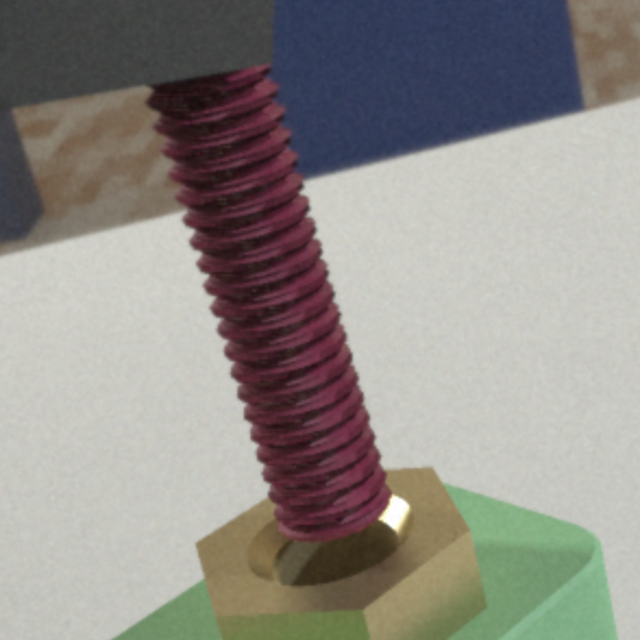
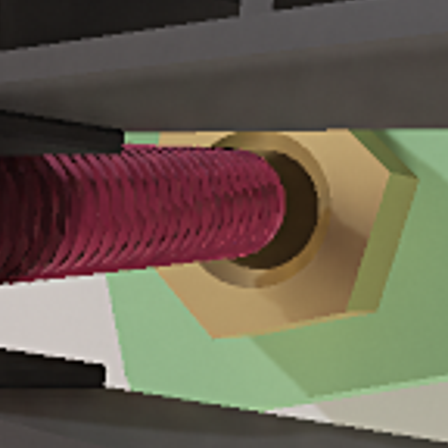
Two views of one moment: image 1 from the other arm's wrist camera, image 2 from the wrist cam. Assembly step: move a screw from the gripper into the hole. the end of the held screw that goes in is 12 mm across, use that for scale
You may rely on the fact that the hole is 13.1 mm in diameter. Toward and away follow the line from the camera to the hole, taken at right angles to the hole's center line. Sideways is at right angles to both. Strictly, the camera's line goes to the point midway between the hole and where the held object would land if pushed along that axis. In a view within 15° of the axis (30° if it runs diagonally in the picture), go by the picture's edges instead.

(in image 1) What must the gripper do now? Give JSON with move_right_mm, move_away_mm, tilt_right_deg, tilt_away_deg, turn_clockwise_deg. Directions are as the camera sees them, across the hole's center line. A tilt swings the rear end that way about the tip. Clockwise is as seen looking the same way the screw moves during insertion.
{"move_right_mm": -1.1, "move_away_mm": 0.1, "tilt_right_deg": 1, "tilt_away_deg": -4, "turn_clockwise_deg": 0}
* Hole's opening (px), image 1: (331, 536)
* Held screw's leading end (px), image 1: (336, 514)
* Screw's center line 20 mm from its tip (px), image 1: (284, 339)
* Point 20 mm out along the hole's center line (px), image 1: (285, 366)
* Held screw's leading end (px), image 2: (234, 202)
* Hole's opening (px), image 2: (252, 208)
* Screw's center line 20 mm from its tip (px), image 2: (147, 205)
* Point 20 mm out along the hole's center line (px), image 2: (169, 198)
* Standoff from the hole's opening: 2.4 mm
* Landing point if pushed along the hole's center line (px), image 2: (243, 203)
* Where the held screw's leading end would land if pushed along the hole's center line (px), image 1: (341, 534)
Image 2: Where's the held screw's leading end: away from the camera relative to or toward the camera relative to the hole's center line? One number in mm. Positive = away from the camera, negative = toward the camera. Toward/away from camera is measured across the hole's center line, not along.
1.0
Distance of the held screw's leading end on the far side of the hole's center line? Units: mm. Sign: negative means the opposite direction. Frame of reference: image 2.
1.0
